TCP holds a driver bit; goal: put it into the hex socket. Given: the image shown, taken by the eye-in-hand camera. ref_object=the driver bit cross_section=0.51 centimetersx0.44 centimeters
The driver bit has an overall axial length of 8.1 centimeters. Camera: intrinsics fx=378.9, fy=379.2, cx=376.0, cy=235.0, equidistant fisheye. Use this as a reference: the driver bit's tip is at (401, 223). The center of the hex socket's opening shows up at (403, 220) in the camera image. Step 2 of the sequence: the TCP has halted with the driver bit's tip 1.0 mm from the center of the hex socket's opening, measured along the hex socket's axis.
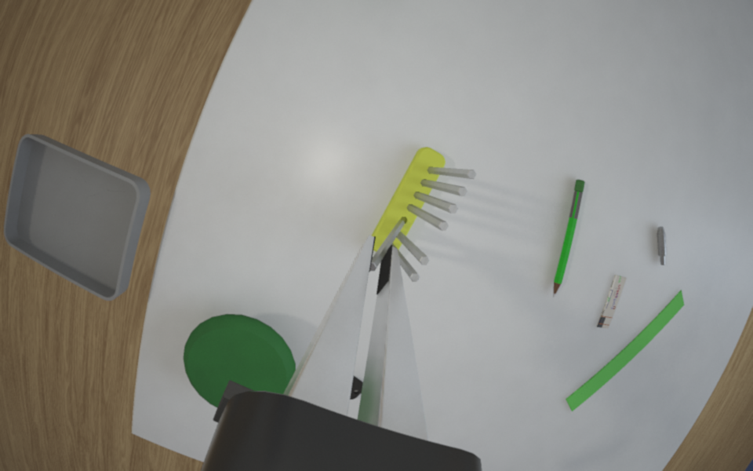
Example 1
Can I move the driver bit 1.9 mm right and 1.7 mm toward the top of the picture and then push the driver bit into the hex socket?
No. Swing the driver bit's back end 21 degrees right and 6 degrees toward the top of the picture, pivoting on its tip. Then make that move, and push it straight in.

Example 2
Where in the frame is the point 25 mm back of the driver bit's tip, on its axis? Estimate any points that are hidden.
(394, 233)

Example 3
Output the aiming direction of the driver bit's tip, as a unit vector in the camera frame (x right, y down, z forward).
[0.24, -0.29, 0.93]

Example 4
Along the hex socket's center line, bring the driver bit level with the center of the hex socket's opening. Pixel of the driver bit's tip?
(401, 222)
